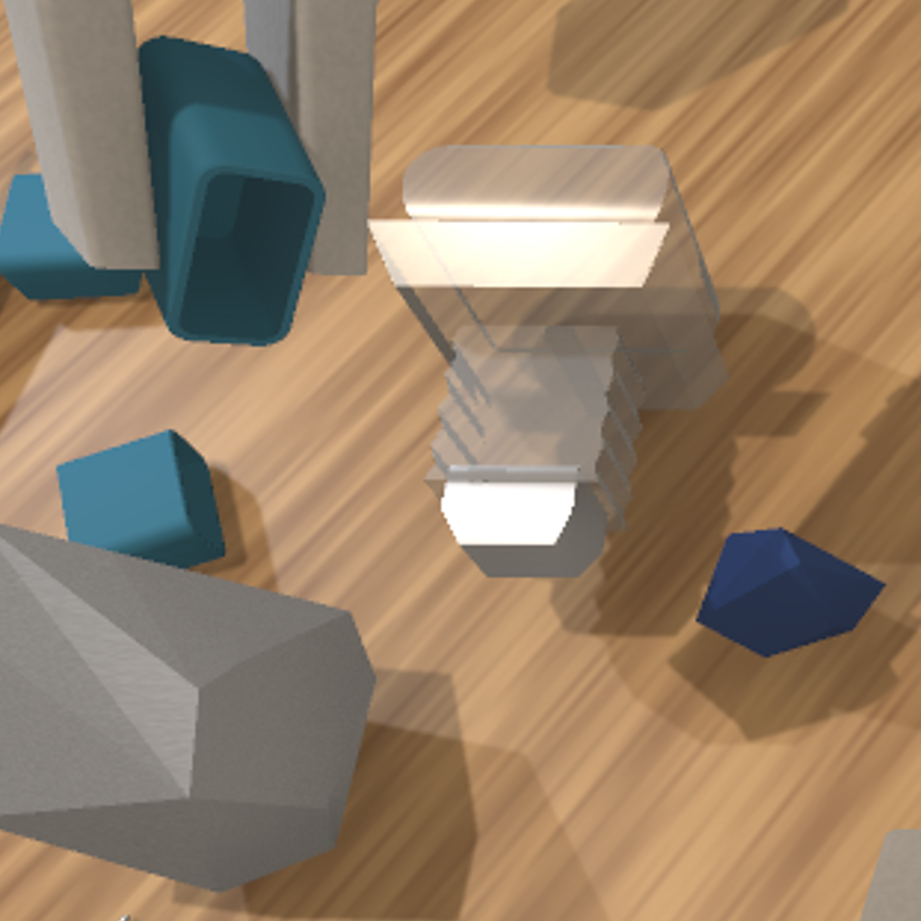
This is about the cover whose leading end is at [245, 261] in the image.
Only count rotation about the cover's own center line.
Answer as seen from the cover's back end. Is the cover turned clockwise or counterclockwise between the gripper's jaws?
Counterclockwise

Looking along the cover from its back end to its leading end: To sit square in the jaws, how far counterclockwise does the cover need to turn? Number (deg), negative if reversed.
-7

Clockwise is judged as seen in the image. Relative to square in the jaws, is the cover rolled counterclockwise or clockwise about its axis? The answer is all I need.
Clockwise
